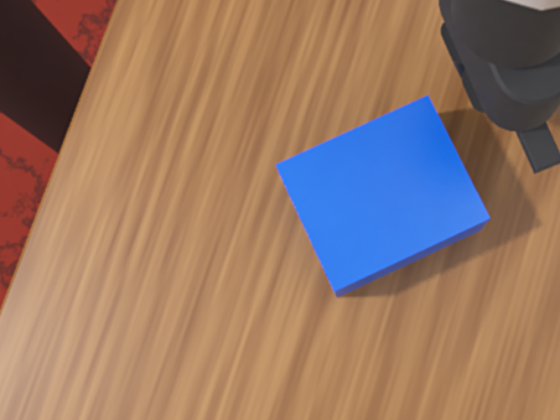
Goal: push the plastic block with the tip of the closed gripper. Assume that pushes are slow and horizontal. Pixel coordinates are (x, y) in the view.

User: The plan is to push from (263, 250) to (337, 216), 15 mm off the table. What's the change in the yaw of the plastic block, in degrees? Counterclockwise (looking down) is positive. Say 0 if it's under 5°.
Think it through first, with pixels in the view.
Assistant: In the view, it goes mostly right.
The center of mass is at (381, 198).
The push's line passes through the center of mass.
Pushing right, through the center of mass, slides it with almost no turn.
Answer: 0
